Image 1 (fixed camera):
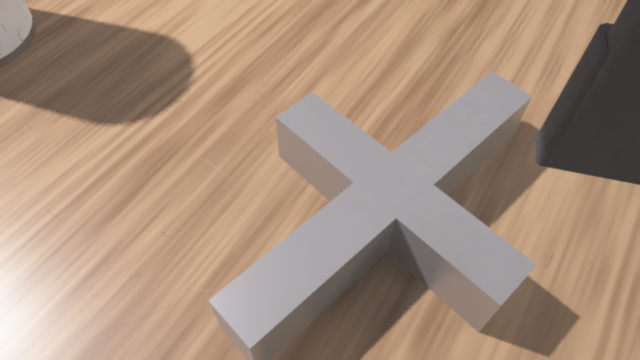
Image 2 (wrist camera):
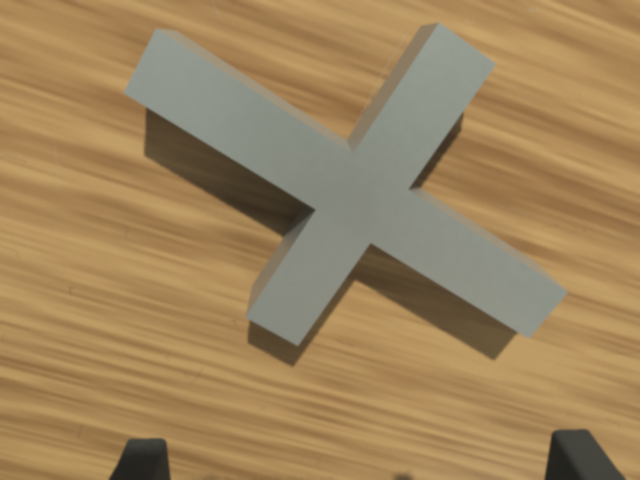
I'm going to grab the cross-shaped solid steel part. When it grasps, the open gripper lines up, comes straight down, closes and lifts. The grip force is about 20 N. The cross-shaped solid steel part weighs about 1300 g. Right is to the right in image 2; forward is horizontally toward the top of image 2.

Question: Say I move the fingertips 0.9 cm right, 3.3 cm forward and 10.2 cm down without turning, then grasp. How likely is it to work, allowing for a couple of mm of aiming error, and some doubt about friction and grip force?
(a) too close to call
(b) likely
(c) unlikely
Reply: b

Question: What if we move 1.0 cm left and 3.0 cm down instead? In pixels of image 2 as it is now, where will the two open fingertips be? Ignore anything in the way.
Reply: (158, 388) and (456, 383)
